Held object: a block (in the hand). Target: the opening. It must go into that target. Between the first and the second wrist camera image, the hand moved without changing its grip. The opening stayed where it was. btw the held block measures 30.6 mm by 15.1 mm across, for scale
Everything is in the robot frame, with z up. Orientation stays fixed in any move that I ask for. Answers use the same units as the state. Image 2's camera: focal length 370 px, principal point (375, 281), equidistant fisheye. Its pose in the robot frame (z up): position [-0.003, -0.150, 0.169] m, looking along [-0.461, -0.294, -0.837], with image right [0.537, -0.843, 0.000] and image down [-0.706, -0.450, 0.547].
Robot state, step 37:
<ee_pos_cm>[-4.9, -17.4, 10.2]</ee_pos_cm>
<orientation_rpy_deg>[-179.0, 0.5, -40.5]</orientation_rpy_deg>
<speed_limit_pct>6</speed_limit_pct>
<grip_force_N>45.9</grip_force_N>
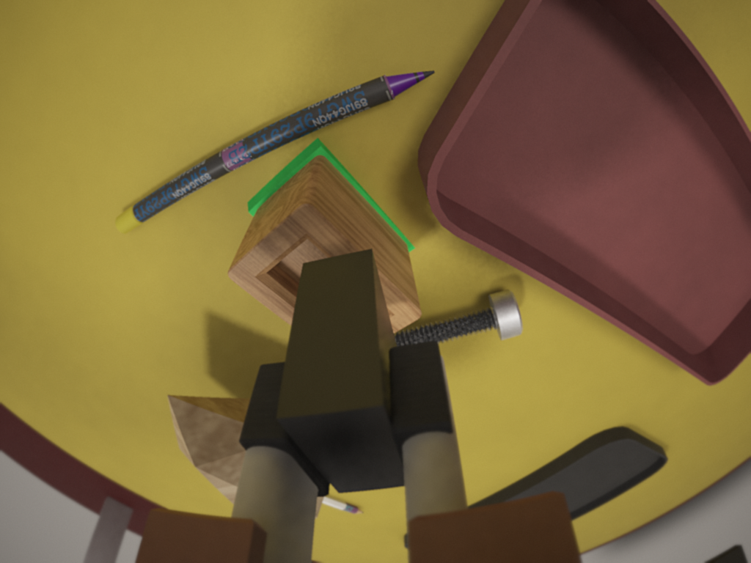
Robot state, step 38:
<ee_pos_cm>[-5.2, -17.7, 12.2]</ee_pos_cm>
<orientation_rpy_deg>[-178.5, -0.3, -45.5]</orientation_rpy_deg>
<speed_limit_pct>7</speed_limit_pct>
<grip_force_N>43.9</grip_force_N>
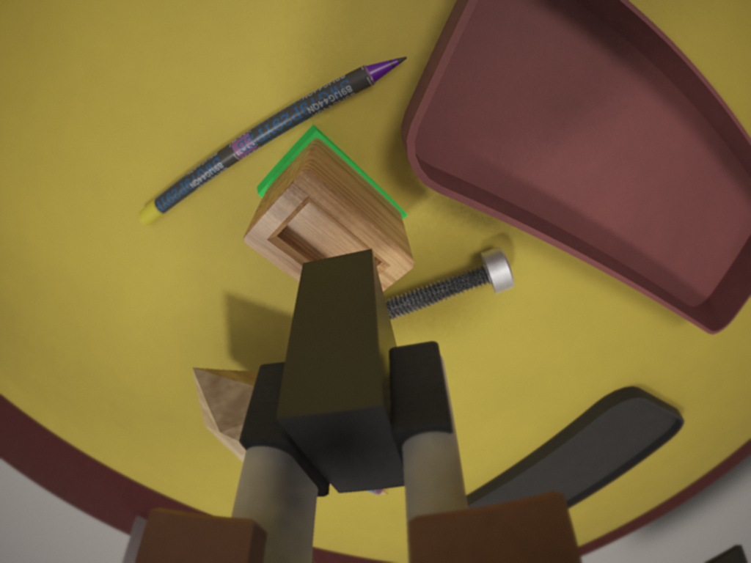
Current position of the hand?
[-5.2, -17.7, 12.2]
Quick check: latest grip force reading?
43.9 N
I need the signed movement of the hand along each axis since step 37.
[-0.3, -0.3, 2.0]
